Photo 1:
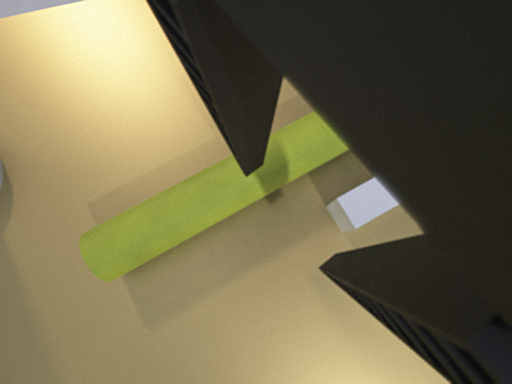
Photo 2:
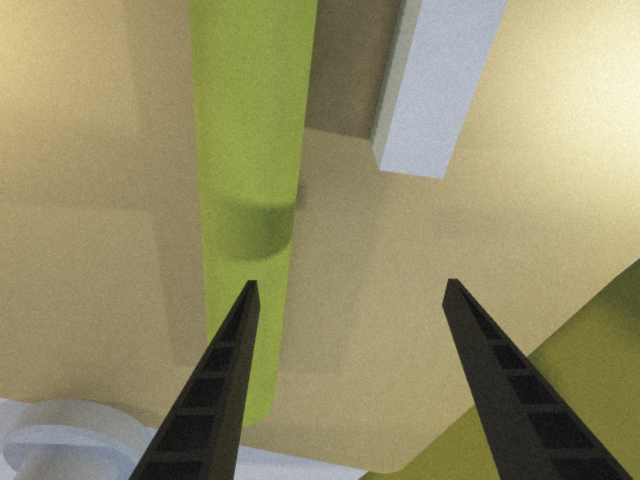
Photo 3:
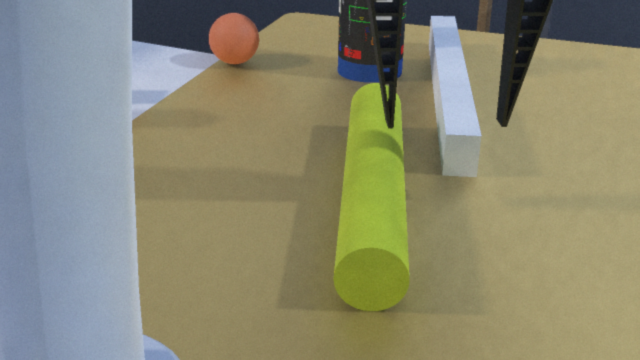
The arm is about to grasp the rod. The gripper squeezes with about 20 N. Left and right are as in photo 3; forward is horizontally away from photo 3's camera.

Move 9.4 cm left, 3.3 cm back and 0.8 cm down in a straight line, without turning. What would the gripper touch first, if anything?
Nothing
